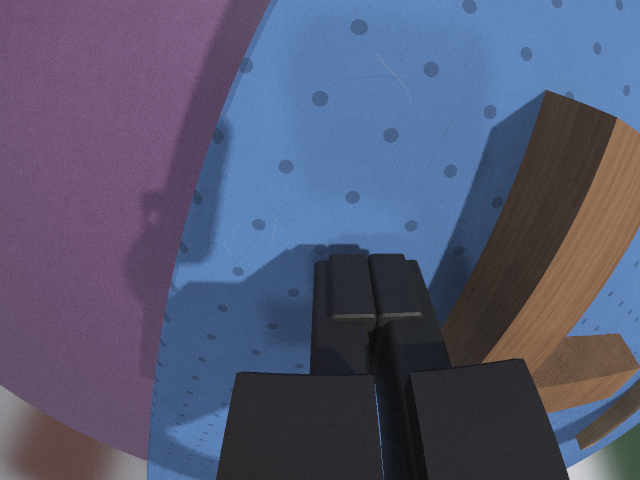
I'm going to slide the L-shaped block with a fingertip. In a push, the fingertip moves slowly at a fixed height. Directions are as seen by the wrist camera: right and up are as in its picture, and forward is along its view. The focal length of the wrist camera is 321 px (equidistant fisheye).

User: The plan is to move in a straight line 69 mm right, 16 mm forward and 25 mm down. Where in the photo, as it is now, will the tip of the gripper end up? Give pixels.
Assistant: (530, 341)

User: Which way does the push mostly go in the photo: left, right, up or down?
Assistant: right

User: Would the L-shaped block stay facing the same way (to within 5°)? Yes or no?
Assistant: Yes

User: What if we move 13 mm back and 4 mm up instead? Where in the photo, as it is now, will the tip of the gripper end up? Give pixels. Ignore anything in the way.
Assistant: (371, 287)

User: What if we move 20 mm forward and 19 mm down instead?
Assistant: (354, 337)

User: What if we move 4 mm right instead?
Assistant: (378, 292)

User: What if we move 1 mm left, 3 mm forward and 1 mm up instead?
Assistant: (358, 287)
